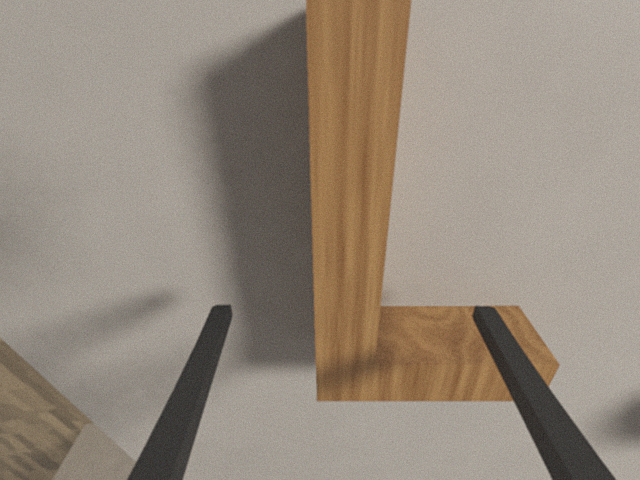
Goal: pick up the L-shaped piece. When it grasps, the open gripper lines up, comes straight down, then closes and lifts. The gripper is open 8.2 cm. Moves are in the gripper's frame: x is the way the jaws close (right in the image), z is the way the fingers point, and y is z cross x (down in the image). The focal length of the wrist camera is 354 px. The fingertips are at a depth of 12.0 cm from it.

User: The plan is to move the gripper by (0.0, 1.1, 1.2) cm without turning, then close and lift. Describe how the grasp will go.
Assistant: It's held firmly, and lifts cleanly.
